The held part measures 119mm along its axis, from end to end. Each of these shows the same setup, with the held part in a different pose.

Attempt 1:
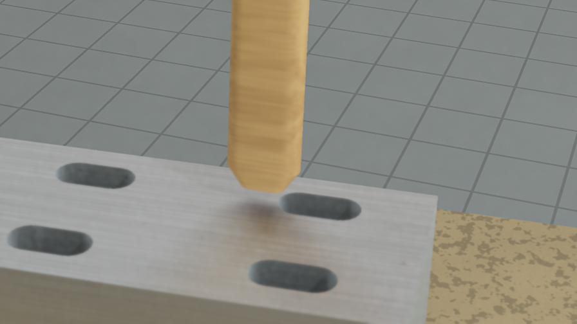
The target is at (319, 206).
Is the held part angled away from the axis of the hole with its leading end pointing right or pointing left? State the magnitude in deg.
1° left

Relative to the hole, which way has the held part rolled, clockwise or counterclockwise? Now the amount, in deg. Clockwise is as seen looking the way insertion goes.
4° clockwise

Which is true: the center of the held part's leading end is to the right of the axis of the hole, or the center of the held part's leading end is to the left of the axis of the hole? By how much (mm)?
10.4 mm left

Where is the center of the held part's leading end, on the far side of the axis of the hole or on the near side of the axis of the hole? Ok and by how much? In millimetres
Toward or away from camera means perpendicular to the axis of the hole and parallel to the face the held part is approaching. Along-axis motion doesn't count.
1.8 mm to the far side

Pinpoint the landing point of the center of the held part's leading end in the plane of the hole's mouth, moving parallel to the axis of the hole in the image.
(262, 199)

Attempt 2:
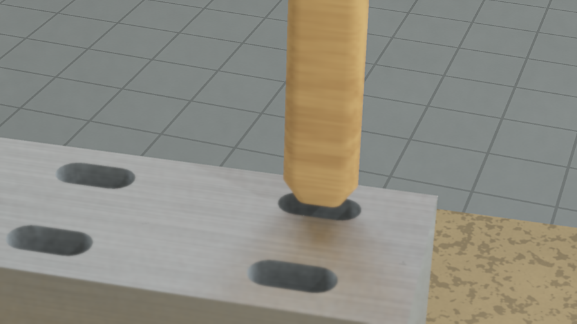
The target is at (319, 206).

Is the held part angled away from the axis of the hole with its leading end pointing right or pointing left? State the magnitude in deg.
0°

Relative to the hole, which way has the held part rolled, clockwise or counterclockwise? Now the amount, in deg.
0°

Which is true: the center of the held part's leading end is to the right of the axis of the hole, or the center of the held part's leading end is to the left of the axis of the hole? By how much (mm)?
0.0 mm

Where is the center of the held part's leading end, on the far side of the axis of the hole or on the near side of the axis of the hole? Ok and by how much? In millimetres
0.0 mm

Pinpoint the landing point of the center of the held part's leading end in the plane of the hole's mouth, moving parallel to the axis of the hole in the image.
(319, 206)

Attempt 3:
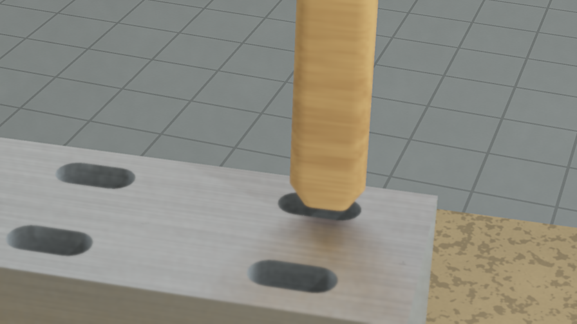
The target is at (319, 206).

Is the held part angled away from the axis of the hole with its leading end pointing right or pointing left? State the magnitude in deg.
0°

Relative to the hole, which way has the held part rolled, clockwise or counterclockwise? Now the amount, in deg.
1° counterclockwise

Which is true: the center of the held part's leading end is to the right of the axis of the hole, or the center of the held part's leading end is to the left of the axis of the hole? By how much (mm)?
1.2 mm right

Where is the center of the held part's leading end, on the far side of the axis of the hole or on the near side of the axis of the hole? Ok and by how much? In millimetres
2.4 mm to the near side

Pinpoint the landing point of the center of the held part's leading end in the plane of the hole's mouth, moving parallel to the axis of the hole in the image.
(325, 213)
